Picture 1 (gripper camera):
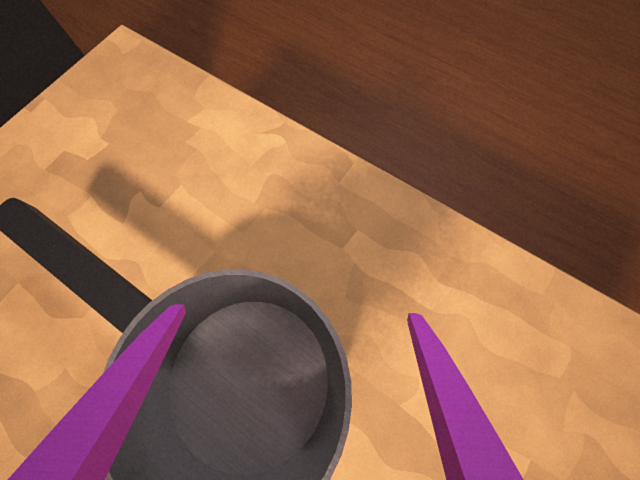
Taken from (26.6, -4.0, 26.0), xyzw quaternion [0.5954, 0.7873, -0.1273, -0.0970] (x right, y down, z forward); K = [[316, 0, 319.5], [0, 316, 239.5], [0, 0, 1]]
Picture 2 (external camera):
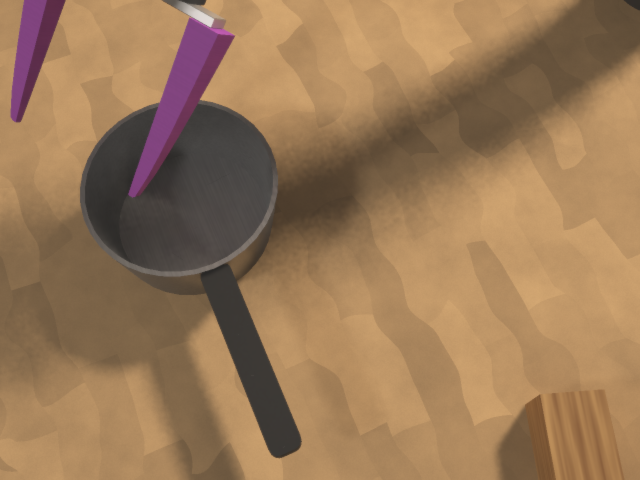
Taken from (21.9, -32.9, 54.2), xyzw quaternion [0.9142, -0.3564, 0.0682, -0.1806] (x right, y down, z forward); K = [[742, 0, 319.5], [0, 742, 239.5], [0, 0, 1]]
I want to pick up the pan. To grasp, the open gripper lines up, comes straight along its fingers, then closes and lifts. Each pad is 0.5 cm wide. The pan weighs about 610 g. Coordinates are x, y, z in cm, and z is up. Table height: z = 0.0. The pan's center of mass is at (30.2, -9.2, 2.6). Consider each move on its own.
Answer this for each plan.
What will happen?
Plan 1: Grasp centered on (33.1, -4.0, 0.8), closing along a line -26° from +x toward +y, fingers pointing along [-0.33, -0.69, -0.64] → It slips out as the fingers close.
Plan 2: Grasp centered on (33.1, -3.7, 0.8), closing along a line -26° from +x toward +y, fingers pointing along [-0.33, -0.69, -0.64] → A finger catches its edge, and pushes it aside.
